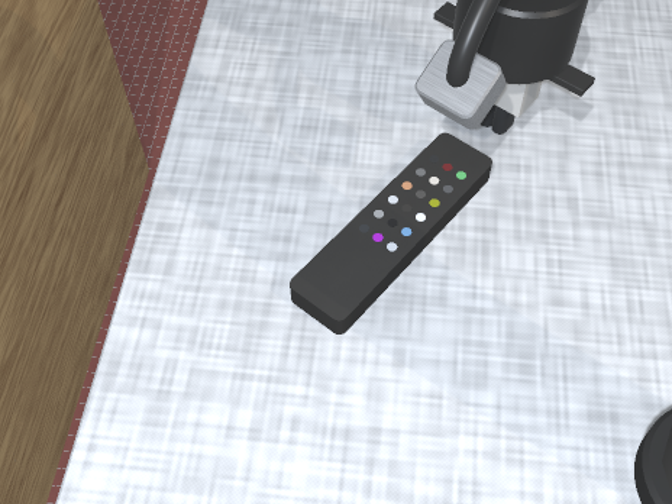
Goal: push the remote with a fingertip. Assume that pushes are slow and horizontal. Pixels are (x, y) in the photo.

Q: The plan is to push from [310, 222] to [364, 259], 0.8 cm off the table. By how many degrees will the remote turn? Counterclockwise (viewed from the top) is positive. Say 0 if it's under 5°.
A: 19
